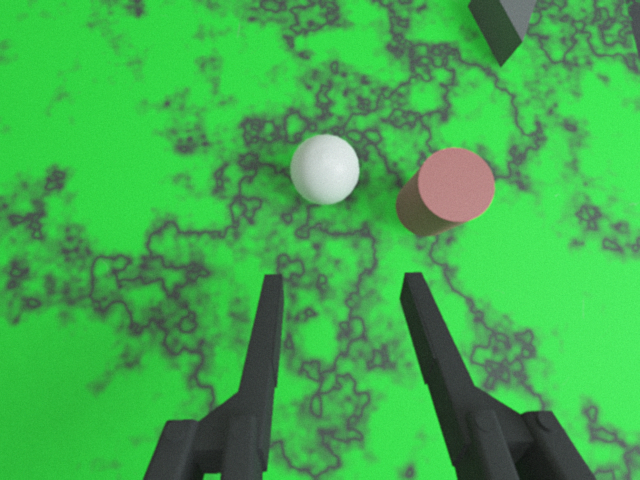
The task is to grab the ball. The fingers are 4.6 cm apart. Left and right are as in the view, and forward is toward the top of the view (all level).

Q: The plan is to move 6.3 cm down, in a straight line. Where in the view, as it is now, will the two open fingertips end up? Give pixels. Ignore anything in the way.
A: (293, 288) and (373, 286)

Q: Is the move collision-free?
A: No

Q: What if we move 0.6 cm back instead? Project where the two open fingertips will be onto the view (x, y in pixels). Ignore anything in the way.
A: (283, 304) and (402, 302)

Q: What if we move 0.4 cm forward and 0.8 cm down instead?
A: (285, 277) and (396, 275)

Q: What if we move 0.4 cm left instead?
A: (272, 287) and (391, 285)

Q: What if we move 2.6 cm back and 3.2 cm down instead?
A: (288, 343) and (385, 341)

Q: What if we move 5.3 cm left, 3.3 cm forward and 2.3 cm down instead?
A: (176, 217) and (274, 216)

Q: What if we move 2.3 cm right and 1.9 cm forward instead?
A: (341, 238) and (456, 236)
